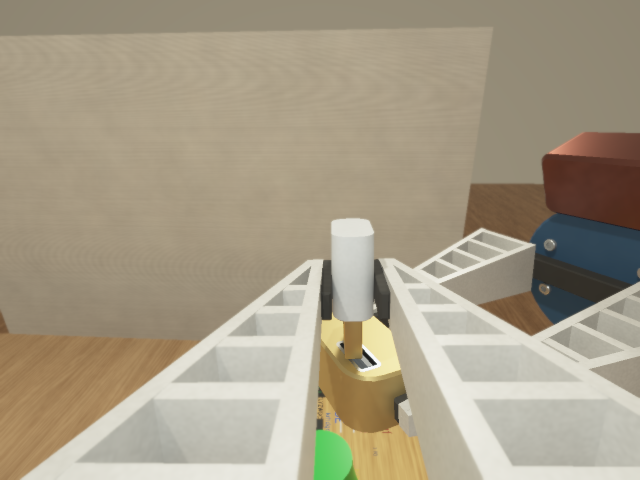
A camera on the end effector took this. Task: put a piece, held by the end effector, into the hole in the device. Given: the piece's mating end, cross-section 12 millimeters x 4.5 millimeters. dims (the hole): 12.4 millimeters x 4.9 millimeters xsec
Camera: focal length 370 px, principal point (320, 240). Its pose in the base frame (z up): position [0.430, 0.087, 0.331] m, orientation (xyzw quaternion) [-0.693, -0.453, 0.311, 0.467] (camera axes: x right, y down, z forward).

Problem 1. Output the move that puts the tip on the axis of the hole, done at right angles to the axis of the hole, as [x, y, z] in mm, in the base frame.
[3.0, 0.0, 0.2]

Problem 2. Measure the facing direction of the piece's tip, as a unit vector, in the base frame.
[0.11, -0.02, -0.99]

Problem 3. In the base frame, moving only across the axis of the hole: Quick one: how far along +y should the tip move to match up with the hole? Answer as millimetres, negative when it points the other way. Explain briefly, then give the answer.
Move right ≈ 1.4 mm, along [0.48, 0.88, 0.02]
Move to the far side ≈ -2.6 mm, along [-0.87, 0.48, -0.07]
y: 1.4 × 0.88 + -2.6 × 0.48 = 0.0 mm
Answer: 0.0

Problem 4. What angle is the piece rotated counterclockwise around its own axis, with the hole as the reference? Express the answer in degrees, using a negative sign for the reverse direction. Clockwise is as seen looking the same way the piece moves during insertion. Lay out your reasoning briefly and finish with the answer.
Across its tip, its midline runs from (343, 346) to (360, 346)
Matched to the hole, that would run from (344, 348) to (359, 344)
So it's rolled about 25° clockwise
Answer: -25

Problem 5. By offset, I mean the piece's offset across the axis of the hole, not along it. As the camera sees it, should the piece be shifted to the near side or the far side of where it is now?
the near side

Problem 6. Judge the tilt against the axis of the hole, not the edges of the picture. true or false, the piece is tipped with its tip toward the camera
true

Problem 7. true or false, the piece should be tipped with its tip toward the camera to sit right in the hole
false

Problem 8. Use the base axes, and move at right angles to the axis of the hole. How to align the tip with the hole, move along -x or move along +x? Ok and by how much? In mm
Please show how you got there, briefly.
Move right ≈ 1.4 mm, along [0.48, 0.88, 0.02]
Move to the far side ≈ -2.6 mm, along [-0.87, 0.48, -0.07]
x: 1.4 × 0.48 + -2.6 × -0.87 = 2.9 mm
Answer: +x, 2.9 mm

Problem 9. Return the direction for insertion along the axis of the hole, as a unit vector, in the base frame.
[0.07, -0.02, -1.00]
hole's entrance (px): (357, 353)
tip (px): (352, 346)
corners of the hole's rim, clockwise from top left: (338, 343), (354, 339), (378, 364), (361, 369)
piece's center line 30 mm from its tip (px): (351, 238)
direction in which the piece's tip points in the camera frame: [0.03, 0.96, 0.27]

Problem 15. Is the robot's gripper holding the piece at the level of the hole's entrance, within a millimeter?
yes
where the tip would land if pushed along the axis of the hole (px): (352, 347)
